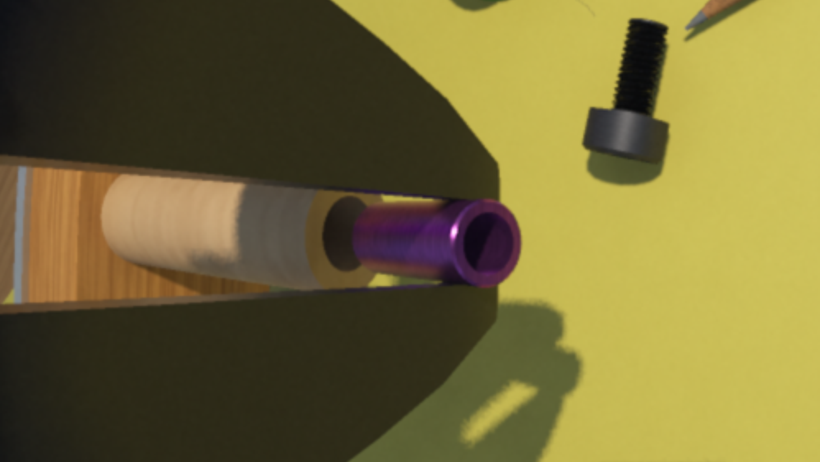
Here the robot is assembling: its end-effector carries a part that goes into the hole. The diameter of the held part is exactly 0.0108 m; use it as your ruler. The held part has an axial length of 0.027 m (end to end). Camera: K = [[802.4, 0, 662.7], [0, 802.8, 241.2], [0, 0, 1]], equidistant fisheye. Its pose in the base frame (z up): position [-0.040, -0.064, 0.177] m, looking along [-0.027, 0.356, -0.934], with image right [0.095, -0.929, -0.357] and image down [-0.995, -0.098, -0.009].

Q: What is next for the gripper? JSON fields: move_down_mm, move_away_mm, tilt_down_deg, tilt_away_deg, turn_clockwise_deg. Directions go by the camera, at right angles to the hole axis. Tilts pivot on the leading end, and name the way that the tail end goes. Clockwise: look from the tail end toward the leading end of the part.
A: {"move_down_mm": -0.1, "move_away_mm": 3.7, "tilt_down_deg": 1, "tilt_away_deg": 21, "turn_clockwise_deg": 0}
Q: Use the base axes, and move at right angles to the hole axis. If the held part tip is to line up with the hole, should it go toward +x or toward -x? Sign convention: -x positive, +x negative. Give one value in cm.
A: 0.00
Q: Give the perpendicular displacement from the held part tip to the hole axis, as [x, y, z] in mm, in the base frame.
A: [0.0, 0.0, -3.7]
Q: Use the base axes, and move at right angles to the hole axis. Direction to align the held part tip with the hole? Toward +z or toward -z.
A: -z
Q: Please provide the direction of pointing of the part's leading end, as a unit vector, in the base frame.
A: [-0.06, 0.93, -0.35]
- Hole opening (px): (348, 233)
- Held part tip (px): (384, 237)
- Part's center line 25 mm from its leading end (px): (480, 243)
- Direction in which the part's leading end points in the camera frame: [-0.75, -0.03, 0.66]
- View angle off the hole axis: 47°
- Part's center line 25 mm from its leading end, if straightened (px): (527, 249)
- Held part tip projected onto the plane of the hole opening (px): (332, 233)
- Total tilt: 21°
